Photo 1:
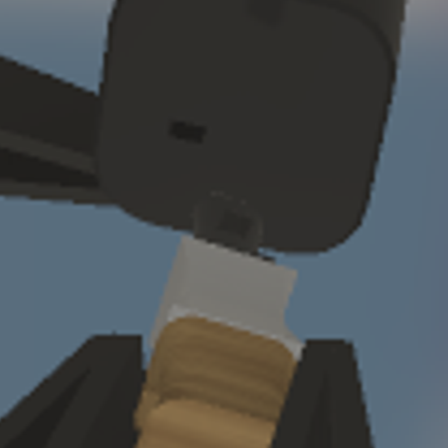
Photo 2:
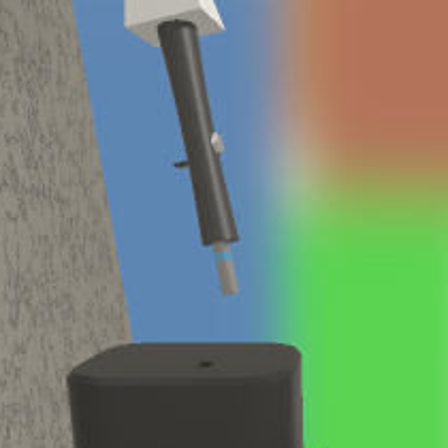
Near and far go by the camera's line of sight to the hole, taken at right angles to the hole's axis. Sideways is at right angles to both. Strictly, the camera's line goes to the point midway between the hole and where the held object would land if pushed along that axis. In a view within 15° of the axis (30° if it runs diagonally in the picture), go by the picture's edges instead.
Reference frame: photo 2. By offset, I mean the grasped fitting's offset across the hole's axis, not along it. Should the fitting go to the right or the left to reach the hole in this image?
The left
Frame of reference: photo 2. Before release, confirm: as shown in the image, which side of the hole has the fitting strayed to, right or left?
Right
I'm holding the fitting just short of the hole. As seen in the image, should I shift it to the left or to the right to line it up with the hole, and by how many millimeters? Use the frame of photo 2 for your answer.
To the left, 4.0 mm
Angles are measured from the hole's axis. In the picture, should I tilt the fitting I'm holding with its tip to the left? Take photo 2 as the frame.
Yes
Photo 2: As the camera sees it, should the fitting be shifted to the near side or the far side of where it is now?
the near side
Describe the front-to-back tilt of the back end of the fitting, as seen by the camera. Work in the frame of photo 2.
Leaning away from the camera
